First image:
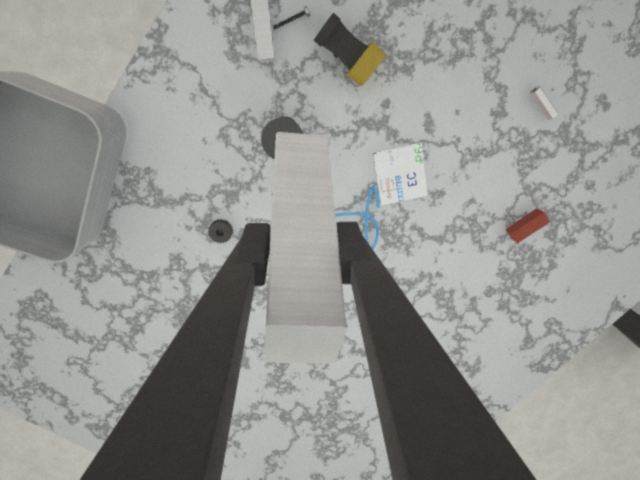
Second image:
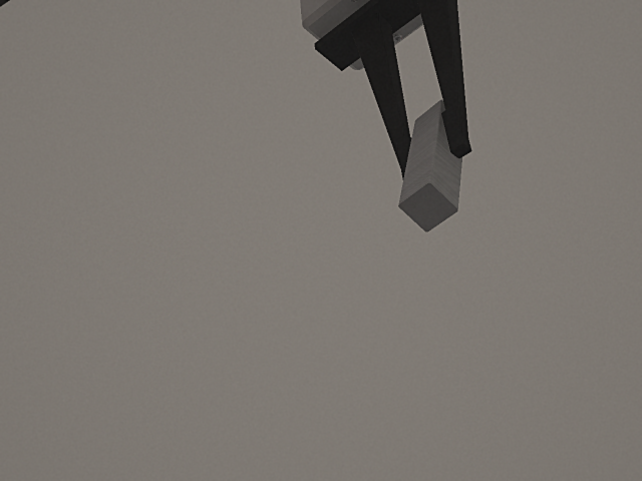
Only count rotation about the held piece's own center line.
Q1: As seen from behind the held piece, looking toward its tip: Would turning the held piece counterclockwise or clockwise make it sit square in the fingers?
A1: counterclockwise
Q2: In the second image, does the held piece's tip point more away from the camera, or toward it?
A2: toward
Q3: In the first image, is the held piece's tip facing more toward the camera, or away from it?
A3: away
